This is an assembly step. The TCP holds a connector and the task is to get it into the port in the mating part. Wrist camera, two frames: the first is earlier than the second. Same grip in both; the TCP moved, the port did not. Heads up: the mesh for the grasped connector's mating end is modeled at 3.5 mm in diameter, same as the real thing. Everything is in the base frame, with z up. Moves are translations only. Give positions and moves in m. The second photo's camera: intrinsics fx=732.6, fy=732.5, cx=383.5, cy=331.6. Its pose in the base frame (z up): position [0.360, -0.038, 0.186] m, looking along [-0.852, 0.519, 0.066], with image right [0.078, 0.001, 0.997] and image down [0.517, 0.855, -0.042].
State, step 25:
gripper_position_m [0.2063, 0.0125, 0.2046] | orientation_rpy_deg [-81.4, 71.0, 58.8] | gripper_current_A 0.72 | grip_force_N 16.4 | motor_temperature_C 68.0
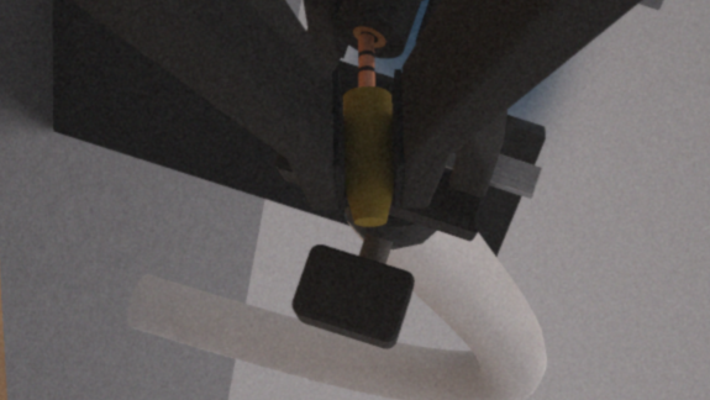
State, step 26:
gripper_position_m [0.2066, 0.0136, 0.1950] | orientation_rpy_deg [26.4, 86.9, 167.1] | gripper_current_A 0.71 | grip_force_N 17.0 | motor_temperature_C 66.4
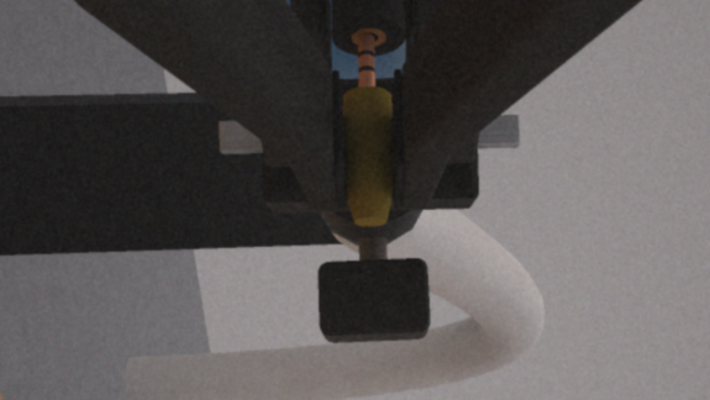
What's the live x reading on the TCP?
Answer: 0.2066
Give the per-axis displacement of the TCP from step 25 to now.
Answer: [0.0003, 0.0011, -0.0096]
